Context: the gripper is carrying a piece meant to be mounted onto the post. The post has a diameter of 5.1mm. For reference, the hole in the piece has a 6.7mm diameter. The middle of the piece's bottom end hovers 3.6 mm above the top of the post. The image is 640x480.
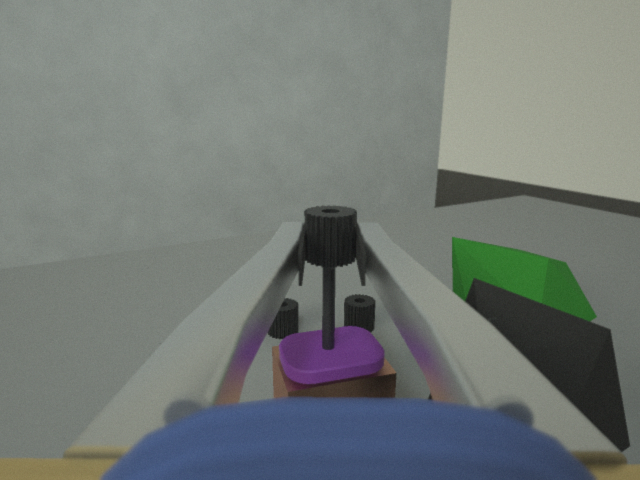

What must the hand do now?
It's lined up and straight, so guide it straight on.
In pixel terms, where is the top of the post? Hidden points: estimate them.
(329, 267)
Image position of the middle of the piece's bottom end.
(330, 258)
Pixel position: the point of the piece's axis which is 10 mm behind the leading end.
(330, 233)
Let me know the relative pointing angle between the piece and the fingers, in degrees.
90.0
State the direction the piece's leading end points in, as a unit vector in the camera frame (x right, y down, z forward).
[0.00, 0.96, 0.29]
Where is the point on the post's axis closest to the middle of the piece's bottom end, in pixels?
(329, 258)
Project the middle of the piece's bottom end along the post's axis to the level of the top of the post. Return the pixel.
(330, 267)
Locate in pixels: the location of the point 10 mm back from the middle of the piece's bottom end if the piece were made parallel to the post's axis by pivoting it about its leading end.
(330, 233)
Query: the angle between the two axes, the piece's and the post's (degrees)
0.0
